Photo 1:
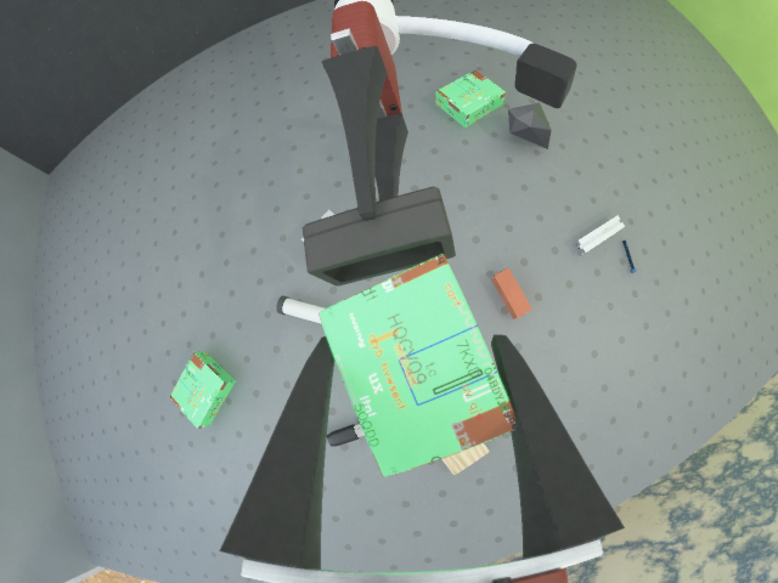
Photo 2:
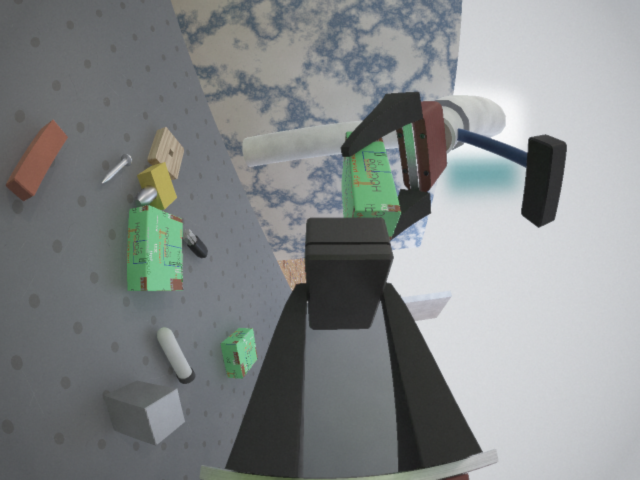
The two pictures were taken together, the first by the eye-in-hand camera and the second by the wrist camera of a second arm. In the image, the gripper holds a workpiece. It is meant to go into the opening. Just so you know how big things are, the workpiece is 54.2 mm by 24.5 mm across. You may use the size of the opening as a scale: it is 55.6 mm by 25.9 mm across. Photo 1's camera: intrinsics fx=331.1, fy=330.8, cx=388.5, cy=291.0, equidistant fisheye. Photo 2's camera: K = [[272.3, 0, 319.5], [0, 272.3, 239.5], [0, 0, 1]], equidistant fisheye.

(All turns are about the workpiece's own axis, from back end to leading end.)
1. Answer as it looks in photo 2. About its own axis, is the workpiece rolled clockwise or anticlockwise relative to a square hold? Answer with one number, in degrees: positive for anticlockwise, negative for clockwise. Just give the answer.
-16
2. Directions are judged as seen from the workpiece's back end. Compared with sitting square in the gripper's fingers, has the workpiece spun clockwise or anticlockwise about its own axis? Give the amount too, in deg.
Anticlockwise, 16°
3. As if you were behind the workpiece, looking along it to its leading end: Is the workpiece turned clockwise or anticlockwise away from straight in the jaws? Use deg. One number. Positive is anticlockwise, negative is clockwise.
16
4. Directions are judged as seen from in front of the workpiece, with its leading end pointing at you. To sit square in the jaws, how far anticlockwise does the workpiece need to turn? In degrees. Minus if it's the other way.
16
